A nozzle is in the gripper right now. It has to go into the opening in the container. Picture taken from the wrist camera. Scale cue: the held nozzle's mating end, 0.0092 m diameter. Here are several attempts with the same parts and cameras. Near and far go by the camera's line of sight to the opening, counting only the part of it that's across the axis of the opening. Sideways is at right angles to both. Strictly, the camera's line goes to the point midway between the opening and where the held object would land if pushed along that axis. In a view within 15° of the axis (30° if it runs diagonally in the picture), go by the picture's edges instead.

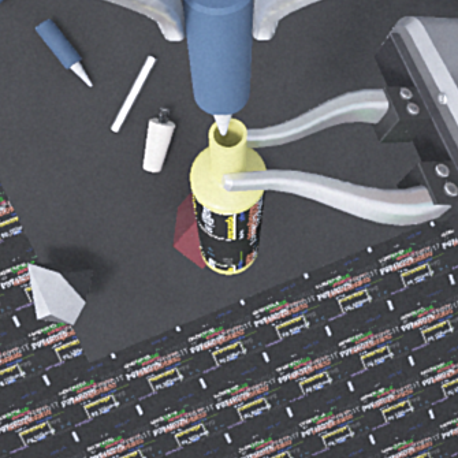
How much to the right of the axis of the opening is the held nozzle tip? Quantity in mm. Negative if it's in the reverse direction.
-2
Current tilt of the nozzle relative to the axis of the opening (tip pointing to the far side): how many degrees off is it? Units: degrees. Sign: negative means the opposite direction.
4
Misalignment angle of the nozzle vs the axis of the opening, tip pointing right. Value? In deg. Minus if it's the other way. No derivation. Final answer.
0
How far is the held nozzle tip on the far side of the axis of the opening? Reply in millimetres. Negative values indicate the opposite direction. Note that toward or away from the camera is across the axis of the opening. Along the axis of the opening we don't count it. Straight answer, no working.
0
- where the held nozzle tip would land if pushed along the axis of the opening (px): (223, 135)

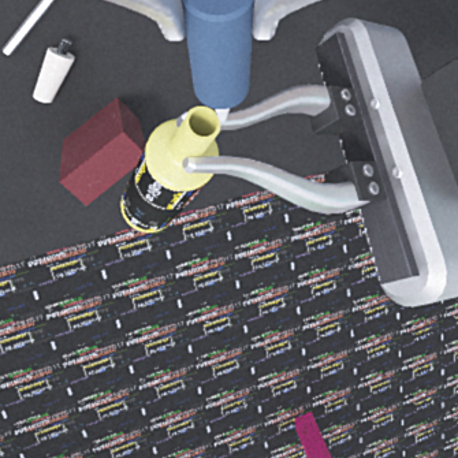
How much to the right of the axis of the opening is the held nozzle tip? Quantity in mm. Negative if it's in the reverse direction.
5
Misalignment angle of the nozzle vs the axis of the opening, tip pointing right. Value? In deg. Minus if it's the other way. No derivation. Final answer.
18
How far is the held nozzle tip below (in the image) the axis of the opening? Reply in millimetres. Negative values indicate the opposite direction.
1
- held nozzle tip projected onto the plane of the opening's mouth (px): (216, 128)

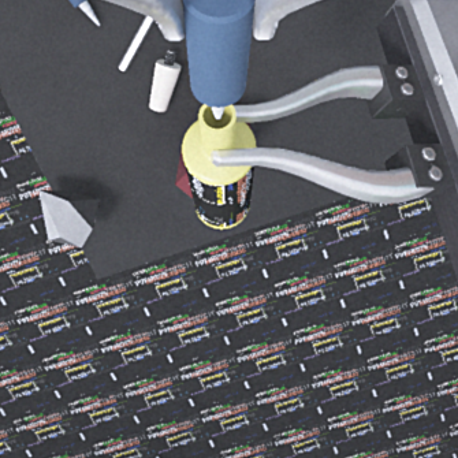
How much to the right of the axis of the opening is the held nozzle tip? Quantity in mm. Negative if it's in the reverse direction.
0
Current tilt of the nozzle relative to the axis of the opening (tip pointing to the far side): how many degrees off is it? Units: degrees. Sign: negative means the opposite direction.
1
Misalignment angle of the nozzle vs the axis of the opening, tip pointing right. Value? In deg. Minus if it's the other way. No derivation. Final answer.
-1
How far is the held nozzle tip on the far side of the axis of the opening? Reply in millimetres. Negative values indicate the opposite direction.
-1
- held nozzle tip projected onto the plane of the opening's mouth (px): (218, 118)

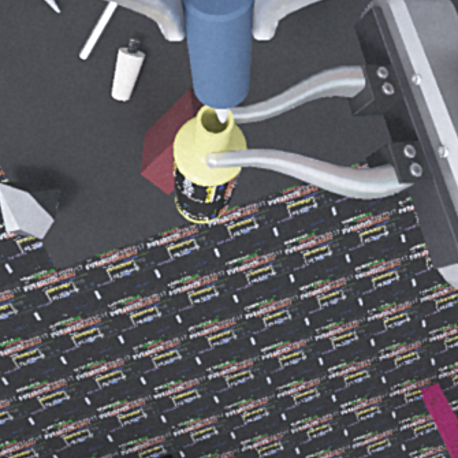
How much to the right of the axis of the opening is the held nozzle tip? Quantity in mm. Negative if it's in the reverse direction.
3
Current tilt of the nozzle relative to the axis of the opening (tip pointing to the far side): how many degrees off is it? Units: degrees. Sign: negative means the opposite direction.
-1
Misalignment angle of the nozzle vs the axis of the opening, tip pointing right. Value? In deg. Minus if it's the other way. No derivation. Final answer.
6
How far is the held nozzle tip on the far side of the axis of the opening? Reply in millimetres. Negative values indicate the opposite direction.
-2
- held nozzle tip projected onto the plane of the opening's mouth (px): (221, 125)

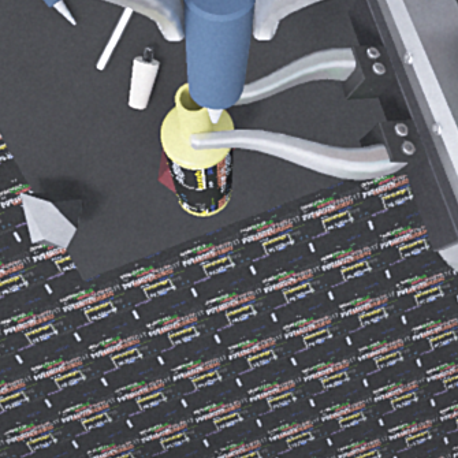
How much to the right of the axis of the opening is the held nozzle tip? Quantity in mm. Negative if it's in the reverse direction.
7
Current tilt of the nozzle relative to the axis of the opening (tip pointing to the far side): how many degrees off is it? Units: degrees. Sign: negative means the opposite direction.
0
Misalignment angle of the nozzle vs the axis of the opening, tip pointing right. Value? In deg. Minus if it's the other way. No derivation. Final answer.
-2
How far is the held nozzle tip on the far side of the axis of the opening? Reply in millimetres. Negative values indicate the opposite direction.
-10
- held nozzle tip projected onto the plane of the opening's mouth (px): (214, 123)

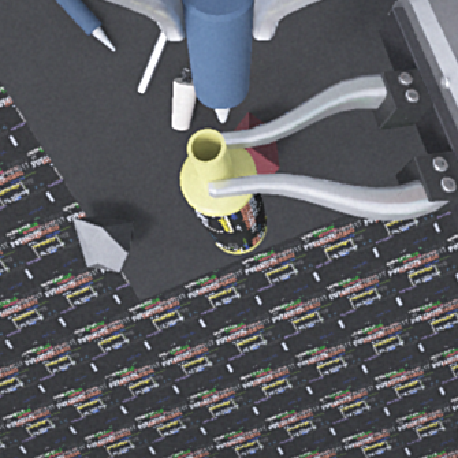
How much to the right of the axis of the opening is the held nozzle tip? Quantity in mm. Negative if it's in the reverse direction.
8
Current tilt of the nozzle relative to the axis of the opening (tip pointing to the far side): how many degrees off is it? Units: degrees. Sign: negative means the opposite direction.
2
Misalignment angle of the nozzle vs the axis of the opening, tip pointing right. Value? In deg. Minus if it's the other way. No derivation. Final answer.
-6
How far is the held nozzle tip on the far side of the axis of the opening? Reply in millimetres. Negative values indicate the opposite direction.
7
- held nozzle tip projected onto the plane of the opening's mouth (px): (222, 120)

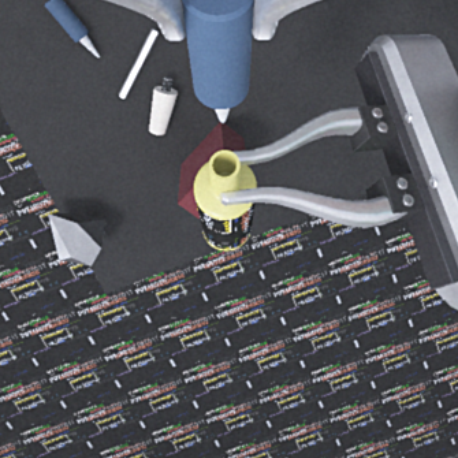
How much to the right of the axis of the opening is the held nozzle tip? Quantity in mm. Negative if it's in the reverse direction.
0
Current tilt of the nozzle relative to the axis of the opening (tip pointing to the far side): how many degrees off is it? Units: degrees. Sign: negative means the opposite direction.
0
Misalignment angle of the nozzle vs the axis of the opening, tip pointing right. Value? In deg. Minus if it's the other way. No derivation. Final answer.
0
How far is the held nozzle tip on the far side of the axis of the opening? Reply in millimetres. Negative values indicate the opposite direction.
0
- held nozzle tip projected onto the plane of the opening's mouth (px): (224, 164)
